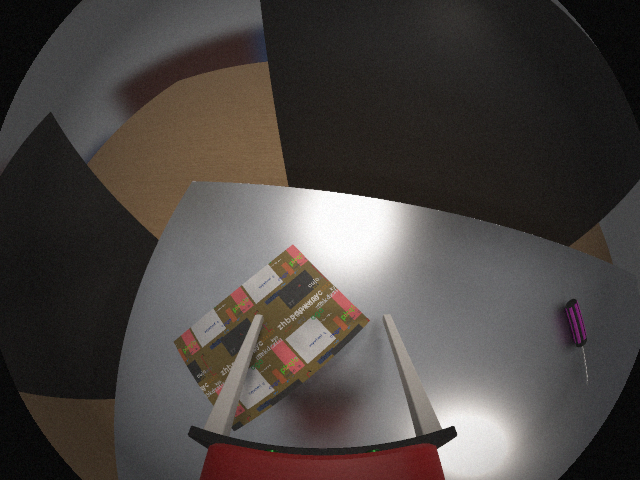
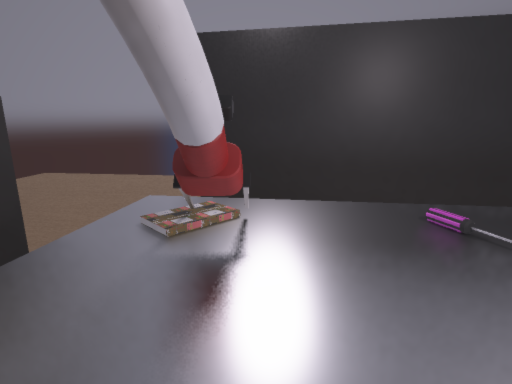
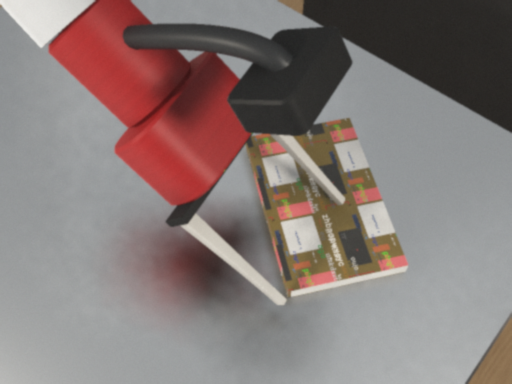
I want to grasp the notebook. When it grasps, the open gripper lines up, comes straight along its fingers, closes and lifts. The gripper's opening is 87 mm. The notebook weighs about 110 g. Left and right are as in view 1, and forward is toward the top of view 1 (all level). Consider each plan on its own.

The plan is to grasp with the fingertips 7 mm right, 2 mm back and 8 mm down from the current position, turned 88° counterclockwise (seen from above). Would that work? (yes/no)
no

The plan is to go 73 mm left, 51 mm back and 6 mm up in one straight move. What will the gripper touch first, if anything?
Nothing

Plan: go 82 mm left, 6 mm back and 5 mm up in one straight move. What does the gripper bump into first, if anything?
Nothing

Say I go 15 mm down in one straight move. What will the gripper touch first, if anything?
The notebook
